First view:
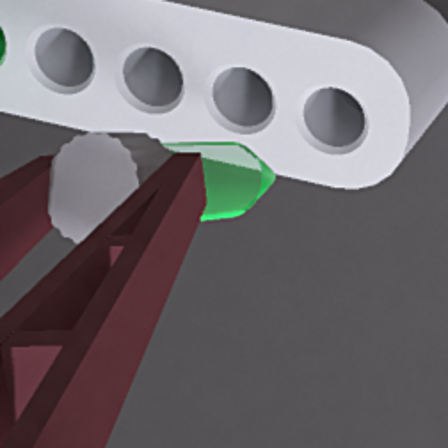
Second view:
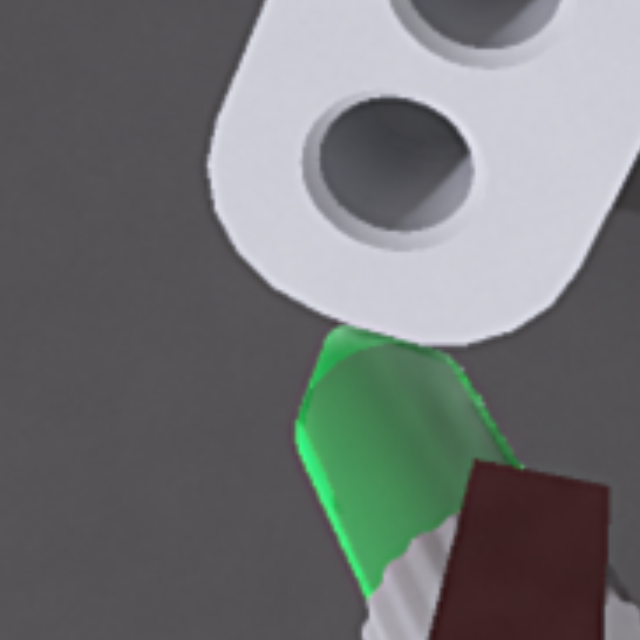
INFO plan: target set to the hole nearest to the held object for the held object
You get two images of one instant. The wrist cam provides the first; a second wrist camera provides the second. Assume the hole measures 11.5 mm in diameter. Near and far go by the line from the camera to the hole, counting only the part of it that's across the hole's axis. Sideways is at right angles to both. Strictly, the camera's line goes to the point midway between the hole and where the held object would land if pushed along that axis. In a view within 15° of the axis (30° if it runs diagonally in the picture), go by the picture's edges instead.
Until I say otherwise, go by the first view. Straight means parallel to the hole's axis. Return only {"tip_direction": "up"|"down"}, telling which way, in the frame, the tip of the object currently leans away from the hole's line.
{"tip_direction": "down"}

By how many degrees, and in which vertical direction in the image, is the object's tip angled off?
21.9° down

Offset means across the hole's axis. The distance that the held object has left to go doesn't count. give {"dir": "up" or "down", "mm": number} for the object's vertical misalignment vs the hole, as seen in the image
{"dir": "up", "mm": 0.7}

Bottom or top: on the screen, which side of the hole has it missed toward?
top

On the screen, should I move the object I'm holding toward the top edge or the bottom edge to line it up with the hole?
bottom
